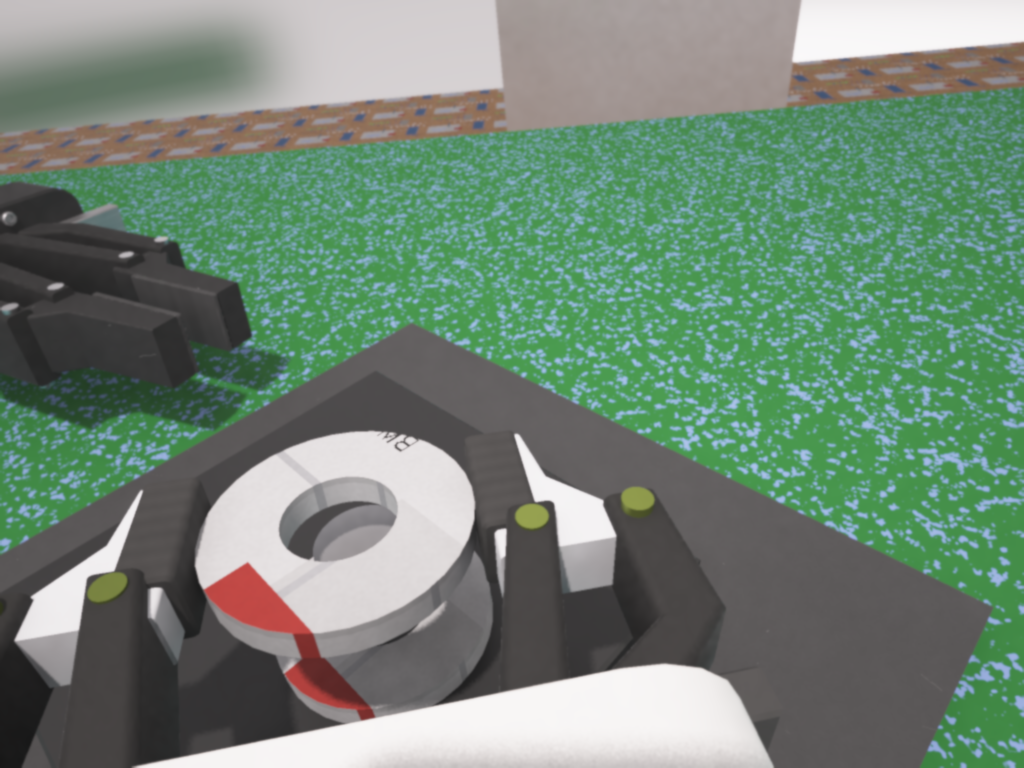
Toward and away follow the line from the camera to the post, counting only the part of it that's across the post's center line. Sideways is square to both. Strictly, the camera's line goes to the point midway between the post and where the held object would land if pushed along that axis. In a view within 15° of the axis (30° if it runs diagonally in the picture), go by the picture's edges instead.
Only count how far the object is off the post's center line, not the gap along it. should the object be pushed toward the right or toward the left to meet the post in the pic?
toward the right
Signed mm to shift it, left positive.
-2 mm
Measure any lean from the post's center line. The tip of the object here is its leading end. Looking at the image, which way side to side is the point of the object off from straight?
Left
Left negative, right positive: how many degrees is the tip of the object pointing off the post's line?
-4°
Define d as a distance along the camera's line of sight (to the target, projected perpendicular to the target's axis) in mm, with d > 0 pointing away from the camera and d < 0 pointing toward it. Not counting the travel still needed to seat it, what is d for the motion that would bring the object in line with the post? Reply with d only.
8
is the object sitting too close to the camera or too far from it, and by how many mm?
too close to the camera, 8 mm
